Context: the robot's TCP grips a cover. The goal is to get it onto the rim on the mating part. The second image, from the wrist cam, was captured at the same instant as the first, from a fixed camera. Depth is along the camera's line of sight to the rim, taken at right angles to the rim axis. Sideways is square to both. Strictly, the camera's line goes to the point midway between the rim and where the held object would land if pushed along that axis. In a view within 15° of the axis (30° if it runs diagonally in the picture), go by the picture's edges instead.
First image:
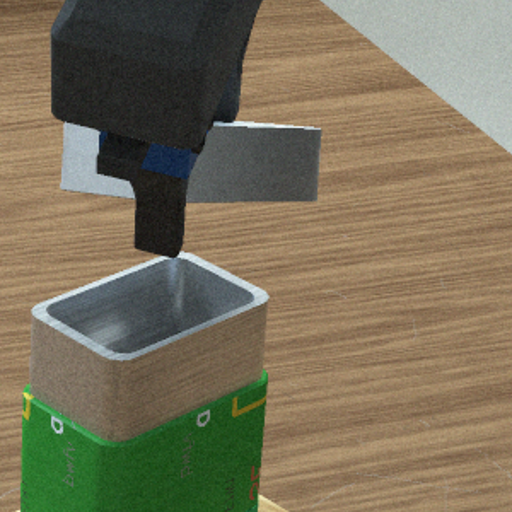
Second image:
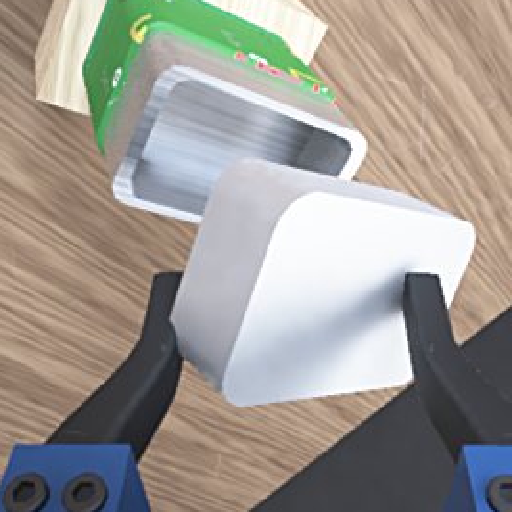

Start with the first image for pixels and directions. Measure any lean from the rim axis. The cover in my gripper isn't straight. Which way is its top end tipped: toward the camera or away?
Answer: Away from the camera.

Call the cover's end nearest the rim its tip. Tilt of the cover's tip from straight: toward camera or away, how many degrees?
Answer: Toward, 22°

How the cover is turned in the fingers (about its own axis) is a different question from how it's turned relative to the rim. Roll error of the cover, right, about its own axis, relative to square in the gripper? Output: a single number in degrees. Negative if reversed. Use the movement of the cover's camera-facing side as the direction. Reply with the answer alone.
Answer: -25

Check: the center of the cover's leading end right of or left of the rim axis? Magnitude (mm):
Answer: Right, 8.3 mm

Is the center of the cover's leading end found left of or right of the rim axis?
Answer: Right

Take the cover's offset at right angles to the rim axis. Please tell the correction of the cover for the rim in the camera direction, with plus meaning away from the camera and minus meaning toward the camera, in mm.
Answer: -1.9 mm

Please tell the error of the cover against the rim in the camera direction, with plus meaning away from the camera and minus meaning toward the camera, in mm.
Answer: +1.9 mm
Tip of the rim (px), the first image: (151, 303)
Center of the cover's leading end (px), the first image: (190, 195)
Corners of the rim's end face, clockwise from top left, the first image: (22, 309), (181, 248), (277, 297), (118, 365)
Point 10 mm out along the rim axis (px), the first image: (153, 268)
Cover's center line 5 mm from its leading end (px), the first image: (191, 175)
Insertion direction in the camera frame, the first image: [-0.04, 0.90, 0.43]
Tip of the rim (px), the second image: (246, 168)
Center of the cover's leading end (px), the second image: (304, 265)
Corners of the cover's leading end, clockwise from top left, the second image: (222, 150), (418, 196), (359, 343), (156, 354)
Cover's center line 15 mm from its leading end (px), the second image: (353, 296)
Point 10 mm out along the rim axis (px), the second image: (257, 189)
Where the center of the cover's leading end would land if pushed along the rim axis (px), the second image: (263, 191)
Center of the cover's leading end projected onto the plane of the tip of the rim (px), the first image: (183, 301)
